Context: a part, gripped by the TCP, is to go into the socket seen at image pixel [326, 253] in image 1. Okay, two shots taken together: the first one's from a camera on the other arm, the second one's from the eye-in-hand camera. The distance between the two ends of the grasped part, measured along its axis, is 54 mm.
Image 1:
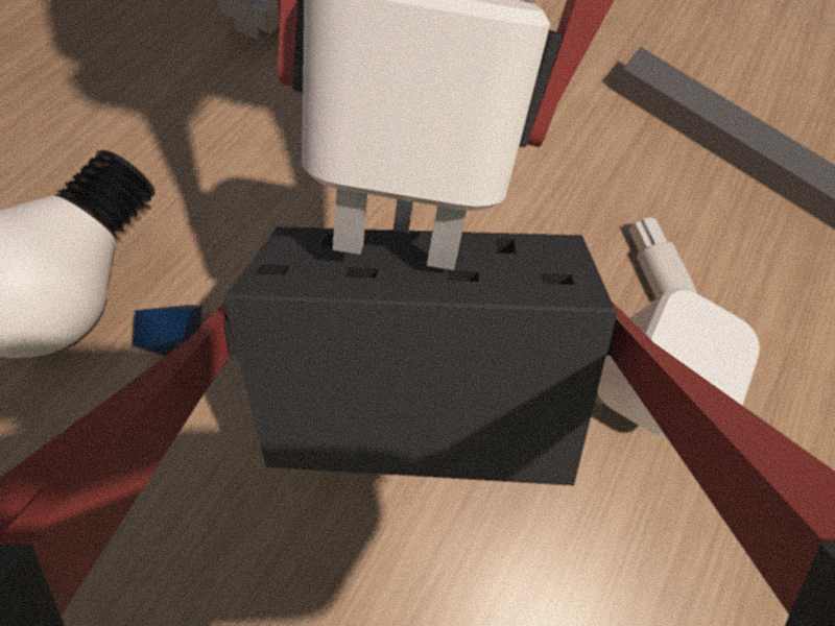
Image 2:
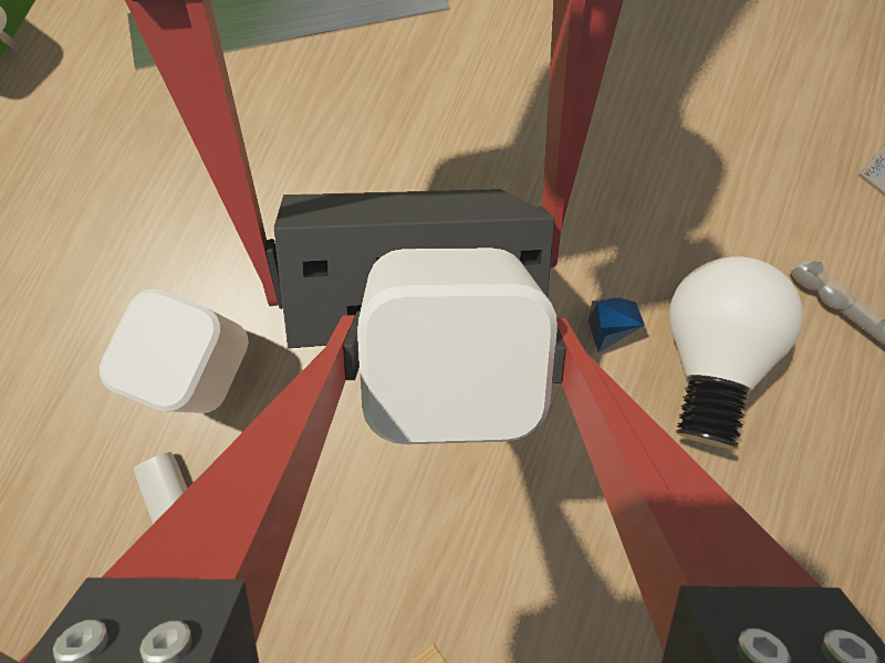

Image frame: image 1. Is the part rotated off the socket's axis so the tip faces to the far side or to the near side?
far side

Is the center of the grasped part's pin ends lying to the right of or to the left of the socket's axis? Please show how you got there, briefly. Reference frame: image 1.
Tip at (398, 239), socket at (326, 253)
Gap along the axis ≈ 4.6 mm
Pushed straight in, it lands at (399, 255)
Its miss has a component of 72.6 px right
Scale that way ≈ 3.92 px/mm
Offset = 72.6 / 3.92 = 18.5 mm
So: right

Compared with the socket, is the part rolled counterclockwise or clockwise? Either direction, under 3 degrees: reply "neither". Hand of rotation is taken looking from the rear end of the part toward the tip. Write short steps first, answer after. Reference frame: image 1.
Across its tip, its midline runs from (342, 230) to (454, 248)
Matched to the socket, that would run from (342, 230) to (454, 248)
So it's rolled about 0°
So: neither

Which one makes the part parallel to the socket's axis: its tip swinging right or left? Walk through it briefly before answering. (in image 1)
Tip at (398, 239)
50 mm back along its center line: (430, 10)
If it were straight, that would be at (392, 7)
The difference has a component of 36.5 px right
At about 5.08 px/mm, that's 36.5 / 5.08 = 7.2 mm
Its rear end leans asin(7.2 / 50) = 8° that way, so its tip points left
So: right

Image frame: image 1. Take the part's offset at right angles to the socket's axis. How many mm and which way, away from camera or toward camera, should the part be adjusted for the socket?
3.8 mm away from the camera.

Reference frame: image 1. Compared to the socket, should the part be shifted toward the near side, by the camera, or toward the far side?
Toward the far side, 3.8 mm.
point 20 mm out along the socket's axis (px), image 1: (317, 177)
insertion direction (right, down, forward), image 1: [0.01, 0.84, 0.55]
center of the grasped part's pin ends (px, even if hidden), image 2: (443, 295)
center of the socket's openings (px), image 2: (496, 287)
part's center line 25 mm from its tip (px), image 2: (449, 324)
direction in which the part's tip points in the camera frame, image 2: [-0.06, -0.38, 0.92]
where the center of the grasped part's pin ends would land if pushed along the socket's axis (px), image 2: (440, 290)

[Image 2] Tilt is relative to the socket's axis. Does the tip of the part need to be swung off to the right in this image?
No.

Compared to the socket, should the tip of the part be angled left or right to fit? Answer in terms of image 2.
Left.

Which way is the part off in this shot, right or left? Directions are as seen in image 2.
It's off to the left.

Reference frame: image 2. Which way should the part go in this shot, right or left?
It should go right.
